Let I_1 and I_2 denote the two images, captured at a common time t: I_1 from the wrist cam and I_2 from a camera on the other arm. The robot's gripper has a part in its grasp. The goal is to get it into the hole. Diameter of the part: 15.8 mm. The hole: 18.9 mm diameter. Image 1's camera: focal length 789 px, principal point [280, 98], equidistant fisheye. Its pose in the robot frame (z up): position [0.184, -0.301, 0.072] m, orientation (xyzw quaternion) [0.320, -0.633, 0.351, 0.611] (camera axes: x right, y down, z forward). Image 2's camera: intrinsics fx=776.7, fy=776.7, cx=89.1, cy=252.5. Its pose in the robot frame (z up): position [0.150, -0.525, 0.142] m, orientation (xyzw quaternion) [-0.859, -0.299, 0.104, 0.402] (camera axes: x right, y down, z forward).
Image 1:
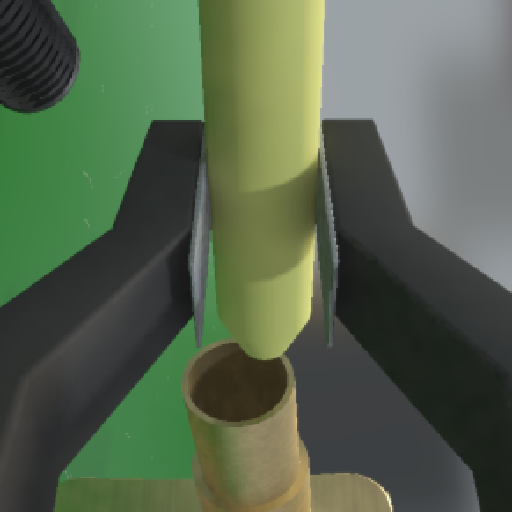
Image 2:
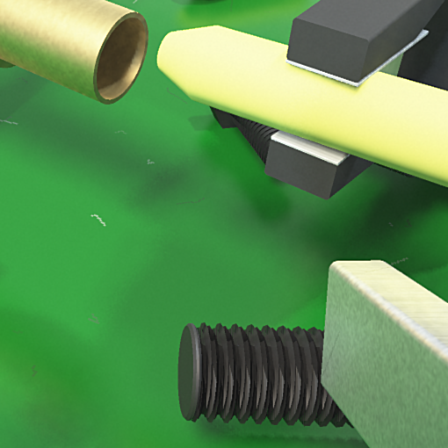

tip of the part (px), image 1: [264, 341]
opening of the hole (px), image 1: [237, 380]
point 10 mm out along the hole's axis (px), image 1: [232, 347]
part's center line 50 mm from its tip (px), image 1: [262, 105]
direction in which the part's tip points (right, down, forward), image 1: [-0.01, 0.83, 0.56]
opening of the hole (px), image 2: [121, 59]
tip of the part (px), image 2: [167, 51]
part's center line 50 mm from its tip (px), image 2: [398, 124]
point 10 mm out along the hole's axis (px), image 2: [158, 74]
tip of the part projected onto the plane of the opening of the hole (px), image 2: [124, 34]
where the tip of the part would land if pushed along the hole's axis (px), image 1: [268, 379]
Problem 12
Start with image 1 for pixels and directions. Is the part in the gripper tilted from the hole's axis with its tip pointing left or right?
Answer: left
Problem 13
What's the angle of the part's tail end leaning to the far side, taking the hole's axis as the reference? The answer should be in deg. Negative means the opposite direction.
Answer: -1
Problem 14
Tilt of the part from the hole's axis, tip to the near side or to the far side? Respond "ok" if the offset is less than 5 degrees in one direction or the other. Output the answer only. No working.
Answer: ok
